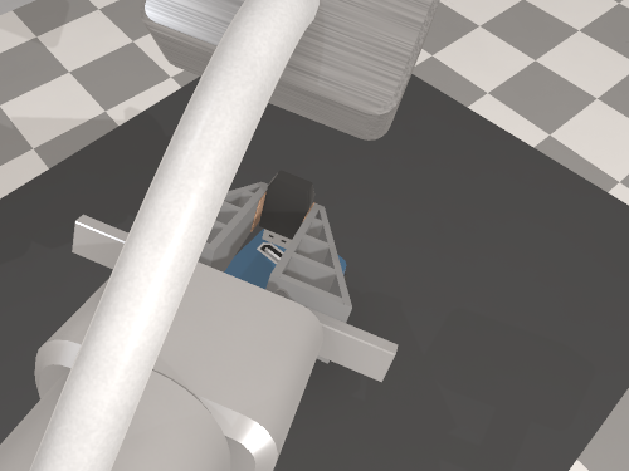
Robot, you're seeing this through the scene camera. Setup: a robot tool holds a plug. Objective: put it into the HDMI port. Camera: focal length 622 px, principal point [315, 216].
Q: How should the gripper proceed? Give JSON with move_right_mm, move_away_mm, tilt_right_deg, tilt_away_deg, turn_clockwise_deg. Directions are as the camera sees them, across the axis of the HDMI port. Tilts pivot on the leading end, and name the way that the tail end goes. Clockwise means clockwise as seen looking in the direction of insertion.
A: {"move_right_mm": -1.0, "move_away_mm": -1.2, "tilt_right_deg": -8, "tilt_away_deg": -13, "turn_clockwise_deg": 18}
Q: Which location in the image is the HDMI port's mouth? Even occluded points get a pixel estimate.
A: [274, 254]
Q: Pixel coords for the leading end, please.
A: [277, 241]
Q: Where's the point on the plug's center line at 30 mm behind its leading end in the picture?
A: [289, 196]
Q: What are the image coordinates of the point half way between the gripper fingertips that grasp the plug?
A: [287, 209]
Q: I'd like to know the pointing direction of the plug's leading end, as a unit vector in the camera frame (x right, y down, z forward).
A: [-0.22, 0.69, 0.69]
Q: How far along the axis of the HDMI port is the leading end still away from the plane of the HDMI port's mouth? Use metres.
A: 0.010 m
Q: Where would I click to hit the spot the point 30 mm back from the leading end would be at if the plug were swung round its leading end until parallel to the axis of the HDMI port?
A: [279, 207]
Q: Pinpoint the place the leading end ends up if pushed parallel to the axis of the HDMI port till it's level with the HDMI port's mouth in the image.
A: [276, 252]
